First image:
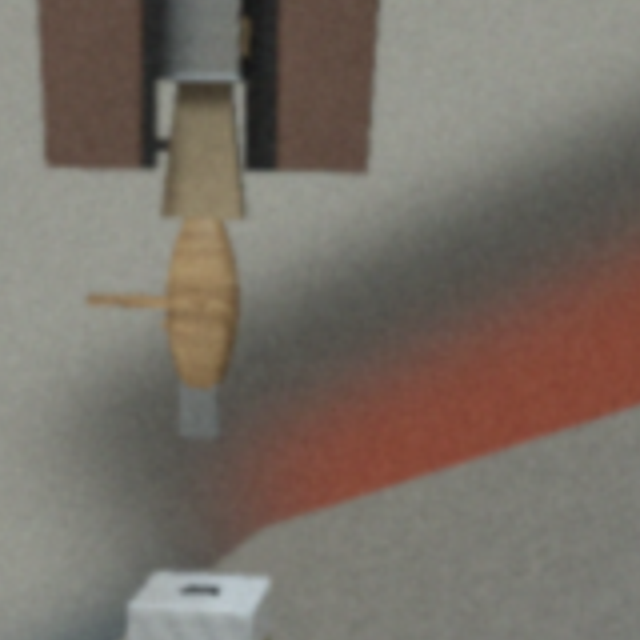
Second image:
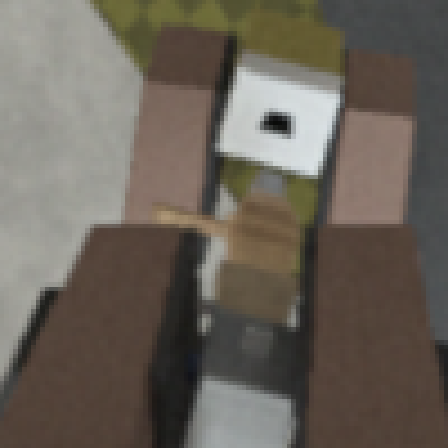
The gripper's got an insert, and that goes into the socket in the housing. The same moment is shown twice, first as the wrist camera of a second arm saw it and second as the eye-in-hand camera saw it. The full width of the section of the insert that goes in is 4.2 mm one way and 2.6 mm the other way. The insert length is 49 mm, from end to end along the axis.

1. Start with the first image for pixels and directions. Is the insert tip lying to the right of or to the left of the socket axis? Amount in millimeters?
Left, 0.1 mm

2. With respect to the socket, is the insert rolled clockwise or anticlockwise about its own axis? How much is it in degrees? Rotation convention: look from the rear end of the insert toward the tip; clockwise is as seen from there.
Unclear from this view: probably between 16° clockwise and 19° anticlockwise. I'd look again from closer, or from another side.
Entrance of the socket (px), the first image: (201, 589)
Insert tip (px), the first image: (201, 435)
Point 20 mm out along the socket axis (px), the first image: (202, 408)
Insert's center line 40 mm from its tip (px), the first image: (204, 59)
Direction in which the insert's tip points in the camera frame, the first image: [-0.02, 0.99, 0.11]
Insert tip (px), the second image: (270, 182)
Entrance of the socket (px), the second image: (278, 123)
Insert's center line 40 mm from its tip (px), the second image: (245, 368)
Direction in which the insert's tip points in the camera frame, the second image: [0.04, -0.26, 0.96]
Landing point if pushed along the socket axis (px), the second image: (278, 123)
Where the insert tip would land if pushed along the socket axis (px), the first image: (200, 590)
